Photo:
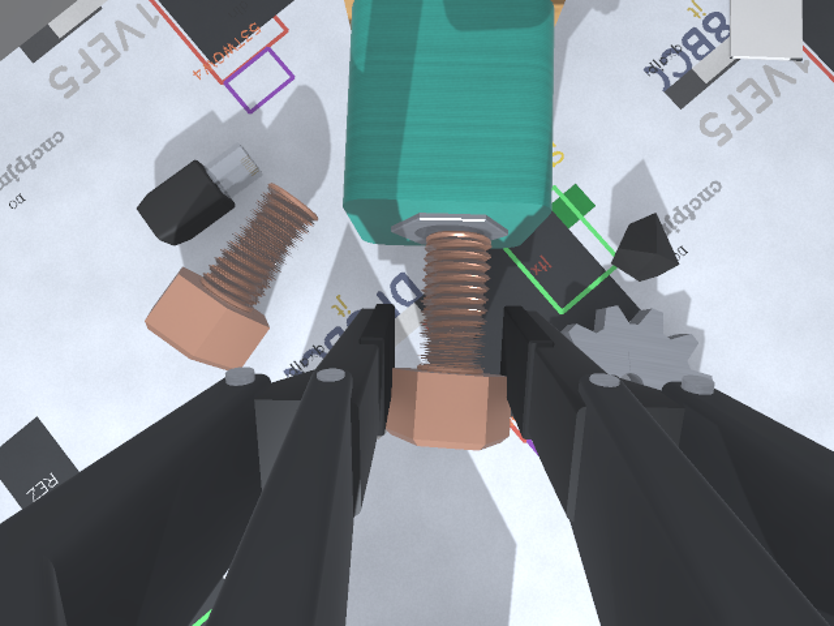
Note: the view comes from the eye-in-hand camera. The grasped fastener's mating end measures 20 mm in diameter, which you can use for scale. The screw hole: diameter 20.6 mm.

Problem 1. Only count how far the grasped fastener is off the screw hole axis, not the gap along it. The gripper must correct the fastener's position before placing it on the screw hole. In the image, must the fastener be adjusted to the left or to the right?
To the left

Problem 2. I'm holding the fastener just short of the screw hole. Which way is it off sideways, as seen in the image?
Right.

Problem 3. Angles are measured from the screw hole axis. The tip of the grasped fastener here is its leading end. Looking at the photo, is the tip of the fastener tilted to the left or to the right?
To the right.

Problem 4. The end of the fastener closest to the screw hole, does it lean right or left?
It leans right.
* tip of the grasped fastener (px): [458, 239]
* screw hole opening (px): [449, 234]
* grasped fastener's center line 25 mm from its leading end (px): [453, 323]
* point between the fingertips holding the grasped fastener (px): [448, 343]
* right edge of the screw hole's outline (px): [484, 234]
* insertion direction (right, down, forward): [0.04, -1.00, 0.07]
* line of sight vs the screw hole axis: 76 deg
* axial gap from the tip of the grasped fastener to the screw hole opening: 1.6 mm
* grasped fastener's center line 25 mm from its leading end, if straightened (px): [455, 323]
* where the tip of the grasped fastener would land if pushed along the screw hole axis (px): [458, 233]
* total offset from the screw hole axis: 2.7 mm
